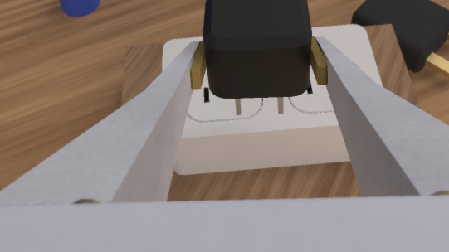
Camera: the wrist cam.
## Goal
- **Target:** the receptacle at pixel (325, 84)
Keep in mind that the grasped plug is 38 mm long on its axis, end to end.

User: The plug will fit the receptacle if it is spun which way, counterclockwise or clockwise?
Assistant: counterclockwise

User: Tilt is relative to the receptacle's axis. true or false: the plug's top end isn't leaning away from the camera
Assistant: false

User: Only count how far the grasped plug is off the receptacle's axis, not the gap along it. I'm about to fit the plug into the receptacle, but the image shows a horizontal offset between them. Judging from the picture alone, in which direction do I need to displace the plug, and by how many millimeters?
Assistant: Right, 21.7 mm.

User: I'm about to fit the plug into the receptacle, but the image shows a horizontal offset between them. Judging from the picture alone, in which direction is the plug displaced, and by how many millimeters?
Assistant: Left, 21.7 mm.

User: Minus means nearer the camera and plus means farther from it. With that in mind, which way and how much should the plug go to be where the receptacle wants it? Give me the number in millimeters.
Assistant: +30.5 mm

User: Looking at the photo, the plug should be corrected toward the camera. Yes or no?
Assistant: No
